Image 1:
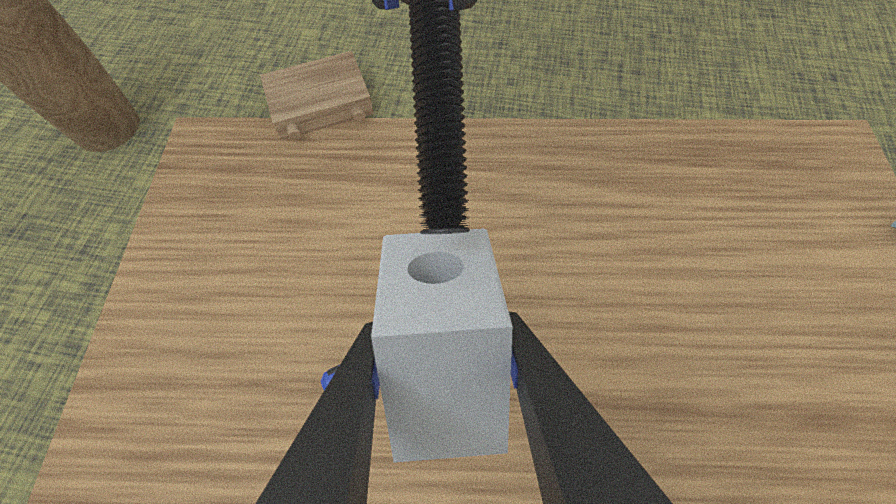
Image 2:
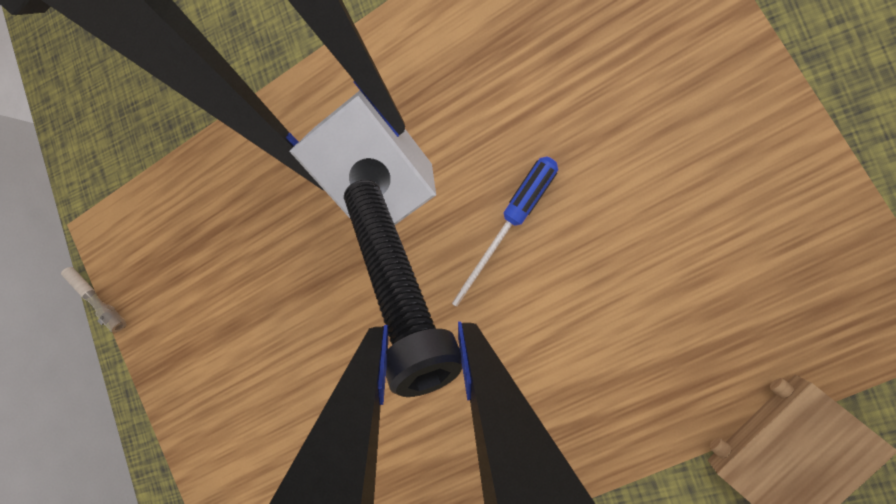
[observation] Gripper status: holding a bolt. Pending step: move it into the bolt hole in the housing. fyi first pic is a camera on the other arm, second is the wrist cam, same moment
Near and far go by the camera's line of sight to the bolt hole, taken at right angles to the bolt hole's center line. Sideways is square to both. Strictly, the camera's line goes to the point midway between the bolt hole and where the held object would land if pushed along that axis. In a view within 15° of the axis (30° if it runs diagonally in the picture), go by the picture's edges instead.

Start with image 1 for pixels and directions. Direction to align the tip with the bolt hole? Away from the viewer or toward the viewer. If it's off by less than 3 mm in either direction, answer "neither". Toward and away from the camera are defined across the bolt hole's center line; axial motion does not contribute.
neither
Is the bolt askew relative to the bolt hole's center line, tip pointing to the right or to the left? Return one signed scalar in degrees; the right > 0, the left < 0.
-1
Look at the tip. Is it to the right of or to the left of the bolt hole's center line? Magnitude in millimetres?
2.7 mm right
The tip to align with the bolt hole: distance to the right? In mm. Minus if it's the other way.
-2.7
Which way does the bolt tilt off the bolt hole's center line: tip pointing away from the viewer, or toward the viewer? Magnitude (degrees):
32° toward
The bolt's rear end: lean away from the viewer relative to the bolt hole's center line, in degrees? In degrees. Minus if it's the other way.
32
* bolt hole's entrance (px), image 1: (435, 267)
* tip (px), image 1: (445, 233)
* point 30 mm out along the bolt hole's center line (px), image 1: (426, 145)
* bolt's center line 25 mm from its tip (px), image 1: (439, 124)
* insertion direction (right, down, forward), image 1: [0.05, 0.85, 0.53]
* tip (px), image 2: (361, 193)
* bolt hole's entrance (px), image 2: (369, 178)
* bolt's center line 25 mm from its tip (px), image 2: (383, 253)
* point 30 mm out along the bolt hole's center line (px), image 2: (360, 210)
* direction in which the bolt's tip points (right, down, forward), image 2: [-0.35, -0.75, 0.56]
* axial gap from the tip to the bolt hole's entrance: 8.8 mm
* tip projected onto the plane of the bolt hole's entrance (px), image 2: (364, 184)
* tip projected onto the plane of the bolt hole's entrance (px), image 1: (446, 264)
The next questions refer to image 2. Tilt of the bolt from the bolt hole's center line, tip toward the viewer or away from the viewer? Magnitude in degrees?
20° toward
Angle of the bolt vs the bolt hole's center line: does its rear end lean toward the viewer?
no
